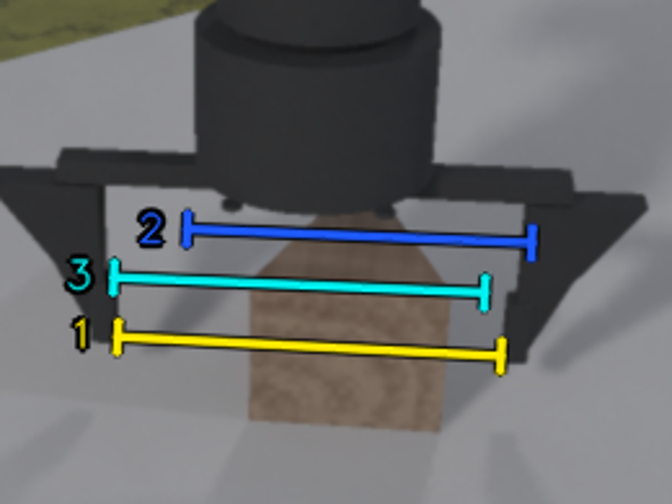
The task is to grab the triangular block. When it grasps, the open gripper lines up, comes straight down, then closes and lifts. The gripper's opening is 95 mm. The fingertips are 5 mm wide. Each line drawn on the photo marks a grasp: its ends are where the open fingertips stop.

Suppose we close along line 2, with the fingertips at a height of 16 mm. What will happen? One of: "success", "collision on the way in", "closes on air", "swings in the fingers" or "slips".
closes on air
